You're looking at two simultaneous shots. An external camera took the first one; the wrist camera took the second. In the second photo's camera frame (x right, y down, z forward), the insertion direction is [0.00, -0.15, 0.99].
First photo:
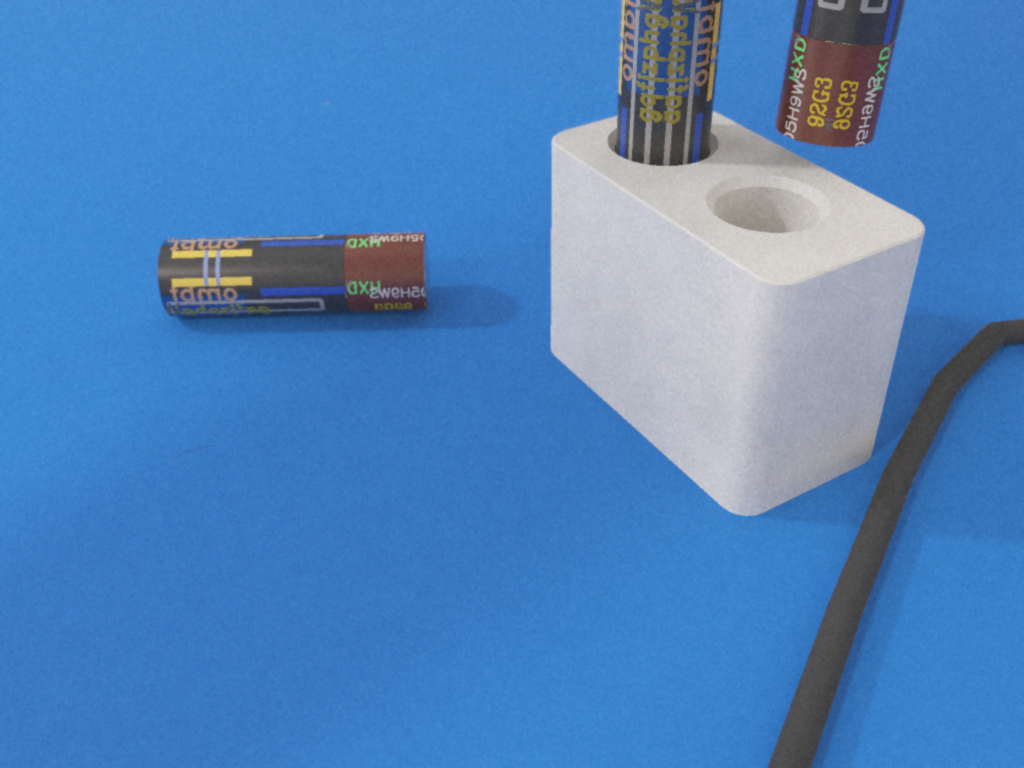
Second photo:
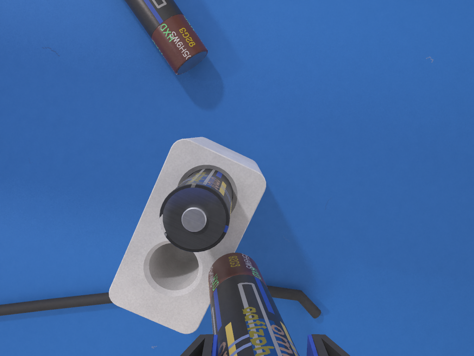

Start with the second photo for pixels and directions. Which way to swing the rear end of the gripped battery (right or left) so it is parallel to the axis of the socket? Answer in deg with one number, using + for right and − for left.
-7
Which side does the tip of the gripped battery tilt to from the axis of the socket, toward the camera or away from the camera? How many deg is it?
2 deg away
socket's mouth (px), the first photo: (767, 202)
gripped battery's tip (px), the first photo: (823, 132)
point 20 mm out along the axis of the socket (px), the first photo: (780, 109)
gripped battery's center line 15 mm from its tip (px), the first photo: (837, 62)
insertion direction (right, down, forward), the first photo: [0.02, 0.80, 0.61]
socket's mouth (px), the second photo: (173, 268)
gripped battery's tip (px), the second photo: (233, 276)
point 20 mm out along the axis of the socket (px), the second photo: (161, 291)
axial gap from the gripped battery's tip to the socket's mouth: 0.6 cm
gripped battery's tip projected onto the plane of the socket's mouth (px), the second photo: (234, 271)
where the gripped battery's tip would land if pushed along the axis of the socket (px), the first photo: (819, 156)
